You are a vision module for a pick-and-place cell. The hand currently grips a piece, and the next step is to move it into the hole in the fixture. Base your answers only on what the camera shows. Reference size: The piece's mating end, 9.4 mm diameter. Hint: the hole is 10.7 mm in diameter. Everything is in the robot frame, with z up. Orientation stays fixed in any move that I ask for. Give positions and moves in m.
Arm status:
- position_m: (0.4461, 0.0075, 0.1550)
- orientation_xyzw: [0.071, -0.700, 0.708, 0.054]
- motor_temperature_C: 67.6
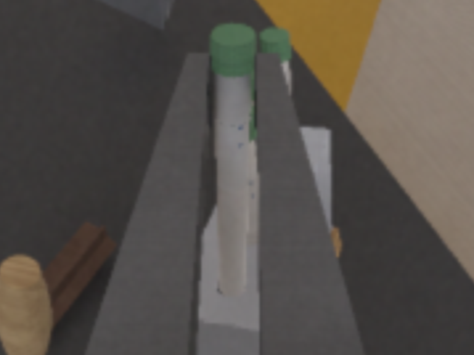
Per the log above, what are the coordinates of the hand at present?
(0.4461, 0.0075, 0.1550)
